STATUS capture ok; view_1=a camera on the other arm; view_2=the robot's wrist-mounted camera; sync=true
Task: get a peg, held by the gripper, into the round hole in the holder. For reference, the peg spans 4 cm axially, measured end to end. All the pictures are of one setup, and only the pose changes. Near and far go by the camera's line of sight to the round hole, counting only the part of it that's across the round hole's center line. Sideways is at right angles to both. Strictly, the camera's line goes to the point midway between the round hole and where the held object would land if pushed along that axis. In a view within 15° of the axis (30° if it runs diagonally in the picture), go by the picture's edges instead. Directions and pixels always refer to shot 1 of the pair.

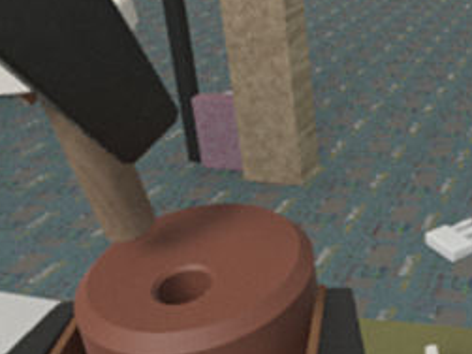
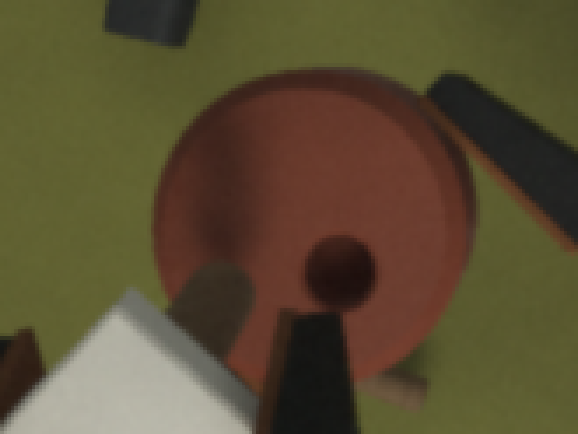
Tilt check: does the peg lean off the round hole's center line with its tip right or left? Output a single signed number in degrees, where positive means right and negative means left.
7
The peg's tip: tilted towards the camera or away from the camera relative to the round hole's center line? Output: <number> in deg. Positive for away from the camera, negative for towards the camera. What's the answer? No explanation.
7
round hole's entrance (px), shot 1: [183, 283]
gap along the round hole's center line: 6 mm

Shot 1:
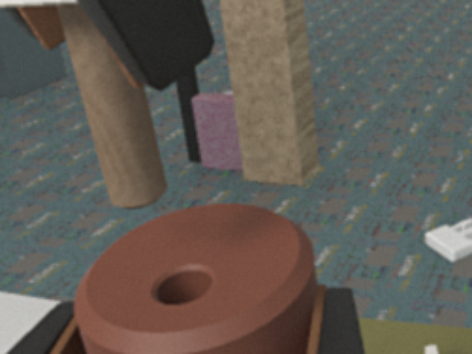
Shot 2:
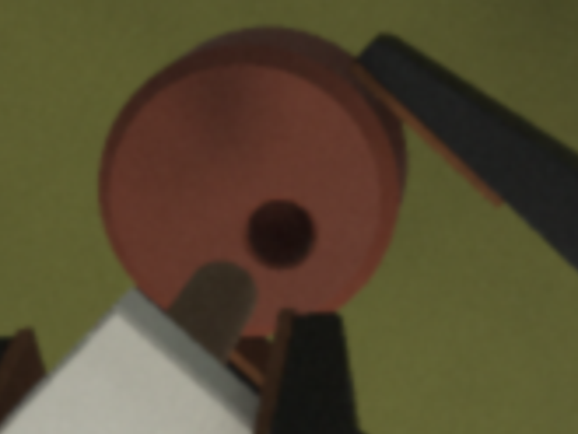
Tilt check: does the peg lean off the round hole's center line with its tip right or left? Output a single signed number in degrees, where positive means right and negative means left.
0
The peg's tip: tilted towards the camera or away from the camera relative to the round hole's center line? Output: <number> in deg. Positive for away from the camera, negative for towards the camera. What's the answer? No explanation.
0
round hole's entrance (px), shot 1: [183, 283]
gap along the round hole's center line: 17 mm
